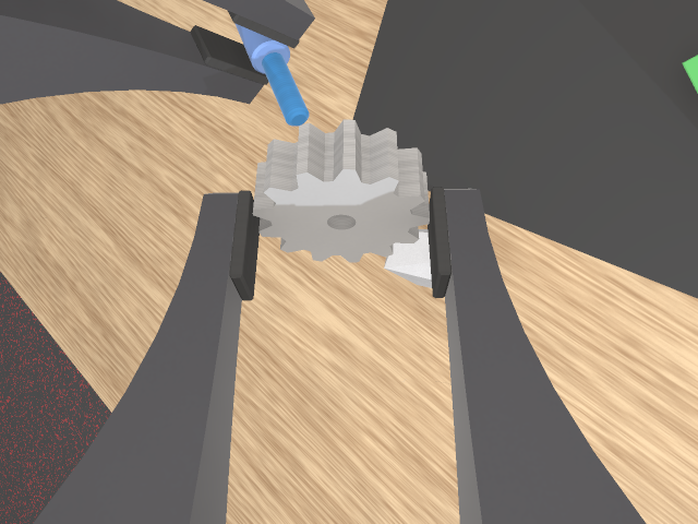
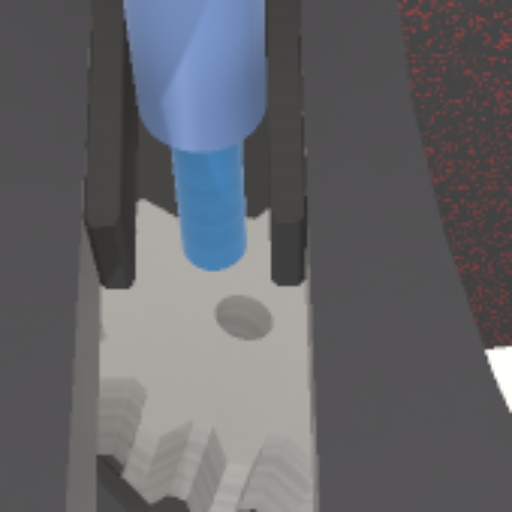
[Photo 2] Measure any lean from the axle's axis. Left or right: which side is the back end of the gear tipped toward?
Left
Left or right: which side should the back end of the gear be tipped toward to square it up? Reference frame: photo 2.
Right
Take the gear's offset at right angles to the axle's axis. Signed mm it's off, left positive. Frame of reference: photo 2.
-2 mm
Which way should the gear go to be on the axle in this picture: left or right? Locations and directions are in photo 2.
left
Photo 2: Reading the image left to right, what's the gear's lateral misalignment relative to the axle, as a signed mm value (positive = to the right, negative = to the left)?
+2 mm
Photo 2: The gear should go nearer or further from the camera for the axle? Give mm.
Nearer, 3 mm.
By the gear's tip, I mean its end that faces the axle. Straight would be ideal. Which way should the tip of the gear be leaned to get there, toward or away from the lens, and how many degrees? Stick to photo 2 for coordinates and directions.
Toward the lens, 14°
